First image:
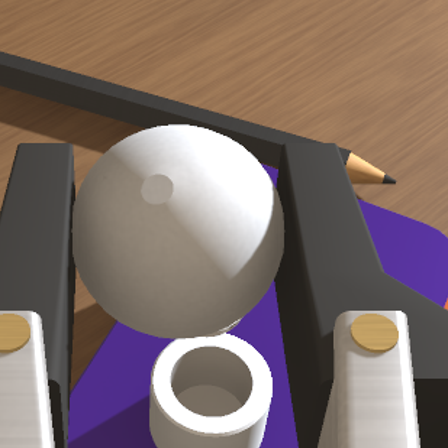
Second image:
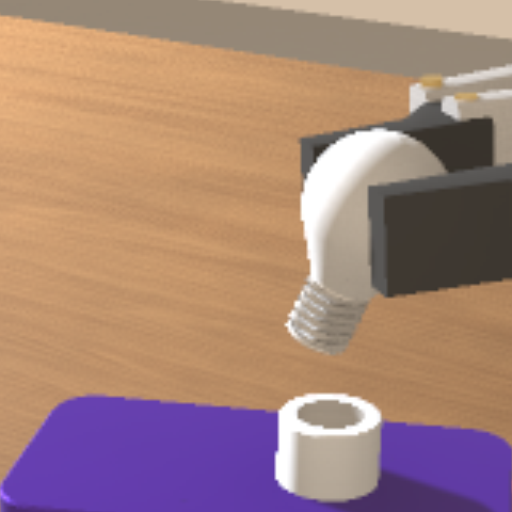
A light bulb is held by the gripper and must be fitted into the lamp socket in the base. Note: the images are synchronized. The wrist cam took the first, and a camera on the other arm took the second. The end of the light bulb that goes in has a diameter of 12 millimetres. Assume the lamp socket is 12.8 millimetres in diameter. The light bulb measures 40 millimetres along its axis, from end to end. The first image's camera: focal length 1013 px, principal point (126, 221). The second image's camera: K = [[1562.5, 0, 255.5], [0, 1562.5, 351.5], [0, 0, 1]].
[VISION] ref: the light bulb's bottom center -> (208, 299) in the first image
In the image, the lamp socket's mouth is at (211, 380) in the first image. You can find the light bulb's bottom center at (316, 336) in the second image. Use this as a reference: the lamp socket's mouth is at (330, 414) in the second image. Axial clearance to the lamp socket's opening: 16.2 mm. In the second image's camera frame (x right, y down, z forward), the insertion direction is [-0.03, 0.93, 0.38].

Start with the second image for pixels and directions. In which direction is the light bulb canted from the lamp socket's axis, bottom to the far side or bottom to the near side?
far side
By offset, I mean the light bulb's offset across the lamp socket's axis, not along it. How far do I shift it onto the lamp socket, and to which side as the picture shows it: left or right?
3.2 mm to the right
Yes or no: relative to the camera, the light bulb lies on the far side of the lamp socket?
No
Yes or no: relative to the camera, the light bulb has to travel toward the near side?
No
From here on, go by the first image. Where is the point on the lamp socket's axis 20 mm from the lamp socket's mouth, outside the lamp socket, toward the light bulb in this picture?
(220, 306)
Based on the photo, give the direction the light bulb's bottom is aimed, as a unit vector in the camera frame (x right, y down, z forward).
[0.22, 0.37, 0.90]
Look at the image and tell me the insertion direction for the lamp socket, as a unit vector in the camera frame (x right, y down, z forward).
[0.00, 0.64, 0.77]
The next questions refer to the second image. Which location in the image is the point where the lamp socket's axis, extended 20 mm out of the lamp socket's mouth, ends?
(335, 312)
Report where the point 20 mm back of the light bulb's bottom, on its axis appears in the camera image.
(360, 242)
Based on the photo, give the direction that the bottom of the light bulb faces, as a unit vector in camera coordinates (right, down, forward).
[-0.37, 0.81, 0.45]
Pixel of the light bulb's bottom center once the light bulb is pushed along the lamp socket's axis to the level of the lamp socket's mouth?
(312, 419)
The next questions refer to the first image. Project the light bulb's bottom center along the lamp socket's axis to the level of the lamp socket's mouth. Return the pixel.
(202, 358)
